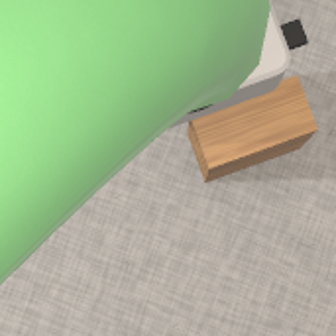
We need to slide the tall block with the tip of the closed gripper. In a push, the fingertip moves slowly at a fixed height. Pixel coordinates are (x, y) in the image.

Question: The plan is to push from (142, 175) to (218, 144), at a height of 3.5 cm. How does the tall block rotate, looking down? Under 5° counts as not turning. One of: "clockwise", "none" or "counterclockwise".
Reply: none
